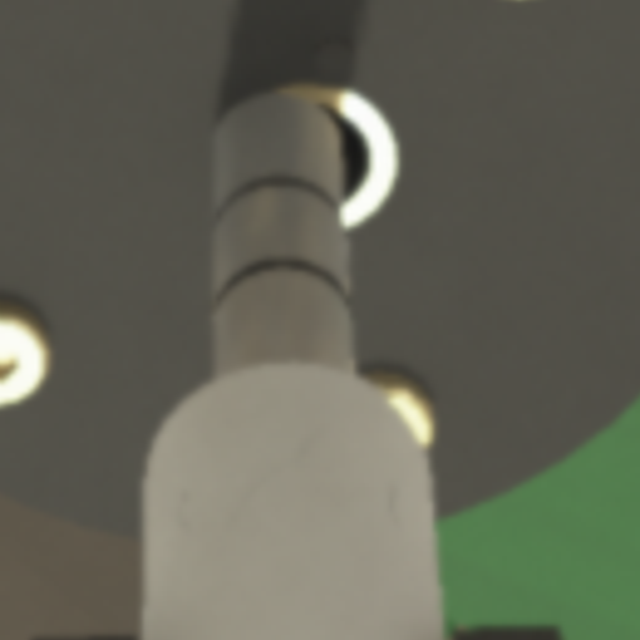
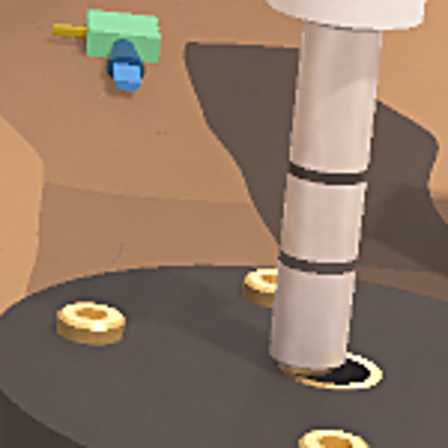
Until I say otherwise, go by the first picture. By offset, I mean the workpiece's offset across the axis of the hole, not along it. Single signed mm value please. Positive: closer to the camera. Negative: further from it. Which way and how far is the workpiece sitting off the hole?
1.4

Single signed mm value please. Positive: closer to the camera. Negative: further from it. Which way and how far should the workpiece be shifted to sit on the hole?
-1.4

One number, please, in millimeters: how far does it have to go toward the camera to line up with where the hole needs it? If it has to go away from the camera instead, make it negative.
-1.4 mm

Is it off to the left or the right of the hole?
left

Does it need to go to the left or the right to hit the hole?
right

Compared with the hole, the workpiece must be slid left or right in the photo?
Right

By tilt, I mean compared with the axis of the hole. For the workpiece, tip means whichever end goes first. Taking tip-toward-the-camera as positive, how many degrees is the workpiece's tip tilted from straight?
-2 degrees

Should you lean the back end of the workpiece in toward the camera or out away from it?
away
